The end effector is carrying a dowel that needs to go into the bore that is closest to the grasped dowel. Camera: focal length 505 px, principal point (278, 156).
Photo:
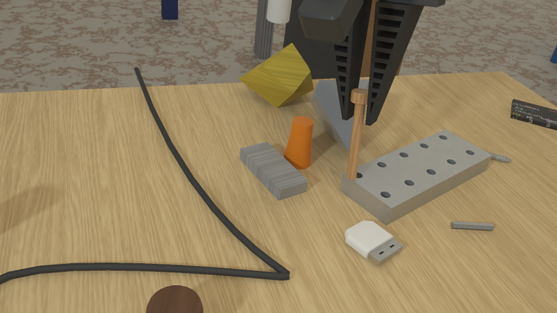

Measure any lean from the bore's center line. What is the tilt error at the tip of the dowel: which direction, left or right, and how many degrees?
Right, 6°
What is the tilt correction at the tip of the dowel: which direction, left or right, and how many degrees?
Left, 6°
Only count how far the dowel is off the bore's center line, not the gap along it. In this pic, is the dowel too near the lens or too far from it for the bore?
Too near
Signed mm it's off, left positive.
5.3 mm
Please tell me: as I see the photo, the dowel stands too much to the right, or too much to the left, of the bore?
Too much to the left
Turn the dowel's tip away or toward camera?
away
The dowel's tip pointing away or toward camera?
toward
